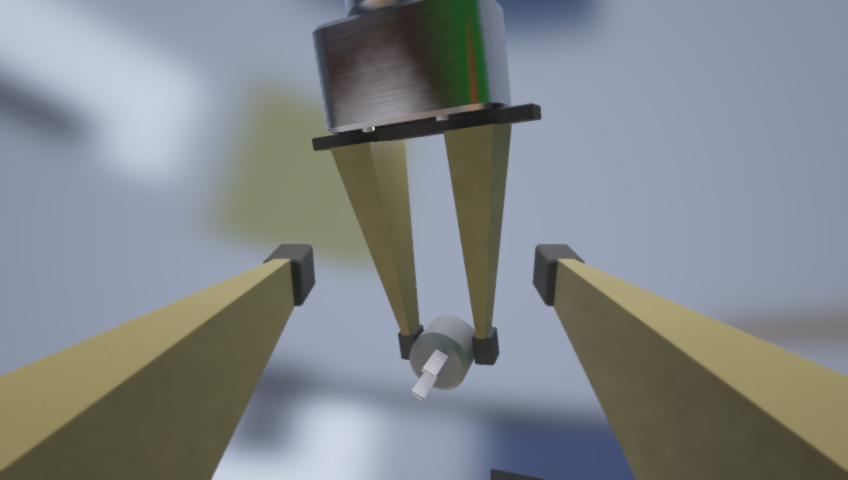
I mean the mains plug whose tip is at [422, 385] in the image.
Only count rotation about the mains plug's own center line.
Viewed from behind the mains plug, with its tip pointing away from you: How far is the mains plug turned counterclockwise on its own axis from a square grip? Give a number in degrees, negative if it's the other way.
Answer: +31

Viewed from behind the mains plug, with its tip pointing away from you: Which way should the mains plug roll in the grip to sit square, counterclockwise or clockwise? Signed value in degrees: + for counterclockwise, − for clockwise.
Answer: -31

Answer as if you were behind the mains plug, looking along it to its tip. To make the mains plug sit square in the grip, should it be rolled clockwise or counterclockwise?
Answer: clockwise

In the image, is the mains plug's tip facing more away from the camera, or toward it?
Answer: toward

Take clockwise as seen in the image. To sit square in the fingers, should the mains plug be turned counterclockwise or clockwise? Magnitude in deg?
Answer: counterclockwise, 31°
